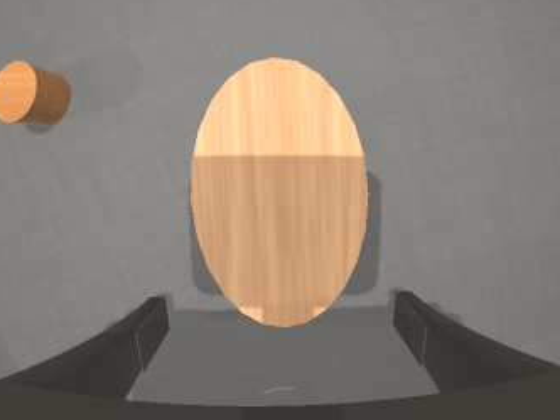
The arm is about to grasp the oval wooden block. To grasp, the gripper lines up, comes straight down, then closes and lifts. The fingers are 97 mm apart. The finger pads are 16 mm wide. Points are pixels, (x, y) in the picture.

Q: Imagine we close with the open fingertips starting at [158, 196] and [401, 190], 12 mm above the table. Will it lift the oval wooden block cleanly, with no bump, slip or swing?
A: Yes.
